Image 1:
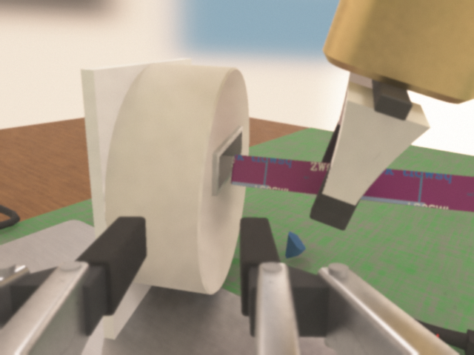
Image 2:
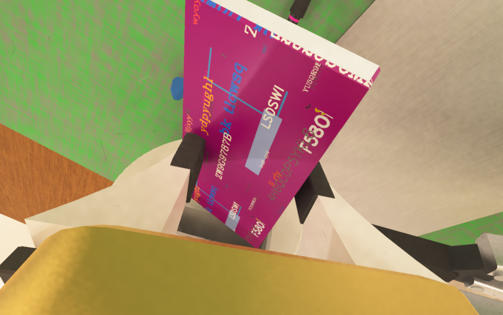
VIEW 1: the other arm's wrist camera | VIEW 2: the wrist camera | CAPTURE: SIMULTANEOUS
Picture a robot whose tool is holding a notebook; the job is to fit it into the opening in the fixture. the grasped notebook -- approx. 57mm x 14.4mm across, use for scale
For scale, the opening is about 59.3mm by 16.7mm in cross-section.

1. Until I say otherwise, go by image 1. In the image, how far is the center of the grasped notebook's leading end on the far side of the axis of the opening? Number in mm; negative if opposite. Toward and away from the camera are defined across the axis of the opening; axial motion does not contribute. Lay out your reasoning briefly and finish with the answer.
Image 1: leading end at (245, 173), opening at (231, 157)
Image 2: leading end at (224, 210), opening at (219, 228)
Let g be the gap along the axis, d the offset away from image 1's camera, and s the offset downward in image 1
s ≈ 7.9 mm
In image 1 it looks 8.1 mm out along the axis: 0.98 g + 0.19 d = 8.1
In image 2 it looks 1.9 mm across the axis (right is positive): -0.87 d + 0.49 s = 1.9
Solving: g = 7.8 mm, d = 2.3 mm
Answer: 2.3

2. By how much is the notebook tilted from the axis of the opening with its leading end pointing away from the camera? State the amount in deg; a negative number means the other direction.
5

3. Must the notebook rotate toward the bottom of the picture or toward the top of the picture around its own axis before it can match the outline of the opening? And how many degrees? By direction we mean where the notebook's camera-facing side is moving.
21 degrees down

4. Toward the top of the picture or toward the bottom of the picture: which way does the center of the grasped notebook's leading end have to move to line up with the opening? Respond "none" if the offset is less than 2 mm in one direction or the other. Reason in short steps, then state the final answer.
Leading end at (245, 173), opening at (231, 157)
Gap along the axis ≈ 7.9 mm
Pushed straight in, it lands at (231, 171)
Its miss has a component of 14.6 px toward the bottom of the picture
Scale that way ≈ 1.84 px/mm
Offset = 14.6 / 1.84 = 7.9 mm
Answer: Up

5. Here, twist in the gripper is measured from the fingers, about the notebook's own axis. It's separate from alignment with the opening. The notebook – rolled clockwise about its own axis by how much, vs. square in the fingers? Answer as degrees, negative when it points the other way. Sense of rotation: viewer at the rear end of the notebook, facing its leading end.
30

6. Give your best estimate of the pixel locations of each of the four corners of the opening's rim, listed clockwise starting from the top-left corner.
(242, 130), (241, 157), (218, 190), (219, 157)

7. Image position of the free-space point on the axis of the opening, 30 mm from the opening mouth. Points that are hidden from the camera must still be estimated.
(287, 162)

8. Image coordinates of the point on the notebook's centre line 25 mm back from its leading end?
(291, 177)

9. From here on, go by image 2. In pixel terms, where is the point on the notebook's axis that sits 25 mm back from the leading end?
(231, 188)

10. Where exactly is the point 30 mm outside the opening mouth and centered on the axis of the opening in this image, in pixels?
(222, 201)

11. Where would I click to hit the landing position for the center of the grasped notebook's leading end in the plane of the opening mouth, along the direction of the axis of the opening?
(223, 217)

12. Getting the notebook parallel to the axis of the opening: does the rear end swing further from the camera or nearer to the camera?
Further

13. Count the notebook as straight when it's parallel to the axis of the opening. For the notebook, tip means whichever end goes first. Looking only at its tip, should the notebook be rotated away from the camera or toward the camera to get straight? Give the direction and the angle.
Toward the camera, 2°
